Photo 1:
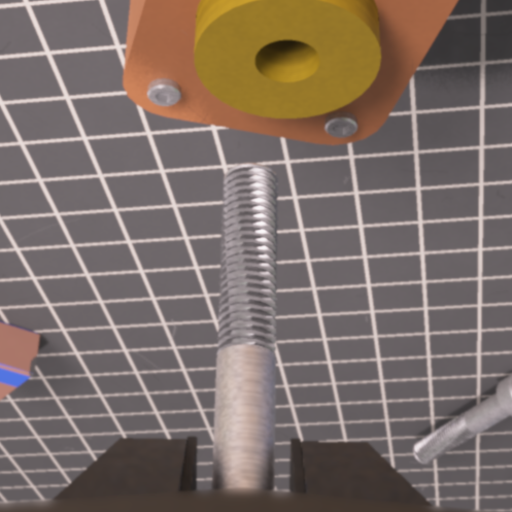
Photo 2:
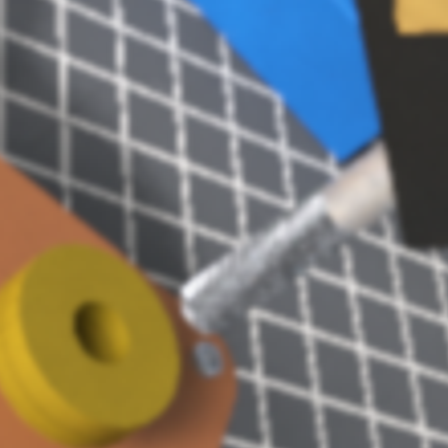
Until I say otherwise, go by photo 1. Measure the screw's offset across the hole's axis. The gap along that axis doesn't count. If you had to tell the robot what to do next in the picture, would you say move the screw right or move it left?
I'd say move it right.

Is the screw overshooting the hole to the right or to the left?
left

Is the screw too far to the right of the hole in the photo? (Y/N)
N

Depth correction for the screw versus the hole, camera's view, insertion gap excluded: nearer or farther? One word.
nearer

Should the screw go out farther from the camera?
No

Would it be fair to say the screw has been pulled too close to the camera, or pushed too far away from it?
pushed
